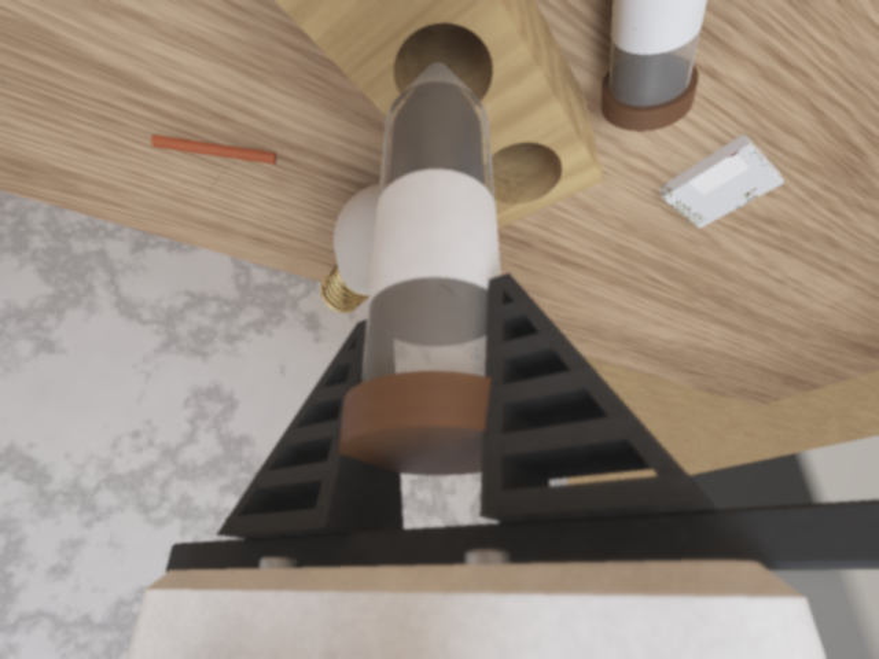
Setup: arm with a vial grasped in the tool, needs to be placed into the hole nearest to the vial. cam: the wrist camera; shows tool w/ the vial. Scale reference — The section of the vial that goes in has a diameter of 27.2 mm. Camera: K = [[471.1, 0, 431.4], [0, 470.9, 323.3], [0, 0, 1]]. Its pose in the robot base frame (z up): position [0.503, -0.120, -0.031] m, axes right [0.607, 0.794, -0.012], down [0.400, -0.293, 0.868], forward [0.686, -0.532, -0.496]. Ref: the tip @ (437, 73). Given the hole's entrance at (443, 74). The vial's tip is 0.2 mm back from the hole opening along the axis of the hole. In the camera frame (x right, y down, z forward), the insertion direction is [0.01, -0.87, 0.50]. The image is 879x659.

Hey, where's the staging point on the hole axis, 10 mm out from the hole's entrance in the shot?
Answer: (443, 96)
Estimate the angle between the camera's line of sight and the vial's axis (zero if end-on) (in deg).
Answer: 32°
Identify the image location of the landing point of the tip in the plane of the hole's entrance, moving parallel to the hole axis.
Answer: (437, 73)
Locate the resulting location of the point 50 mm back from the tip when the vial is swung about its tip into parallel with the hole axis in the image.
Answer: (436, 202)
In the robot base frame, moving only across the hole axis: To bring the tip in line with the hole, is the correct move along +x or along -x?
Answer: +x
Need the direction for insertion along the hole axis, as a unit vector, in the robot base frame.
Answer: [0.00, 0.00, -1.00]
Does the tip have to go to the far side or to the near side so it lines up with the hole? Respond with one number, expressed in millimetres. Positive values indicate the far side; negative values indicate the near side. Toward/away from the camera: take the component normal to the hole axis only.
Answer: 0
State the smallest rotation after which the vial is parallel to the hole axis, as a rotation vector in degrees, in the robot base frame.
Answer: [0, 0, 0]
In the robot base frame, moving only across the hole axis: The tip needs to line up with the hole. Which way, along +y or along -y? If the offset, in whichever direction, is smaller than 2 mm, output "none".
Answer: none
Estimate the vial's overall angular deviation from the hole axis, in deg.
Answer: 0°
